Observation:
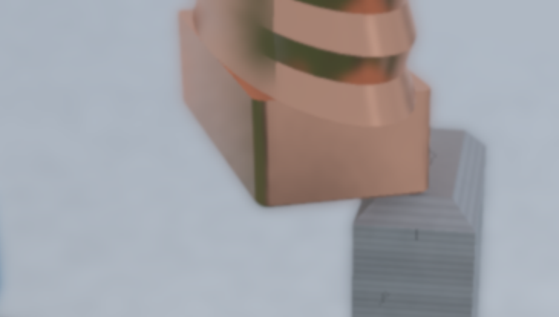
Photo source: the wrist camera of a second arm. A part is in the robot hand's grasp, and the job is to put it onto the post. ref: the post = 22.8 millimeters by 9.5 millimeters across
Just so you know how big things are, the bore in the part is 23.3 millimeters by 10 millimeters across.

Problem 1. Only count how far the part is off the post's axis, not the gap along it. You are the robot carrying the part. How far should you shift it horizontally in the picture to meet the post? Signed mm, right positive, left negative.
+10.6 mm
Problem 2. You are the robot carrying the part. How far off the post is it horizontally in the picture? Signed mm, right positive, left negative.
-10.6 mm
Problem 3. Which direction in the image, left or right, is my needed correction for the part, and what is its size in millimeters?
Right, 10.6 mm
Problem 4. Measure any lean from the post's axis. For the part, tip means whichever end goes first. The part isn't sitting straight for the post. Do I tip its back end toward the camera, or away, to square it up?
Away
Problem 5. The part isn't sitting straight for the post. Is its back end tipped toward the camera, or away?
Toward
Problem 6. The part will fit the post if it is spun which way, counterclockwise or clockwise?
clockwise
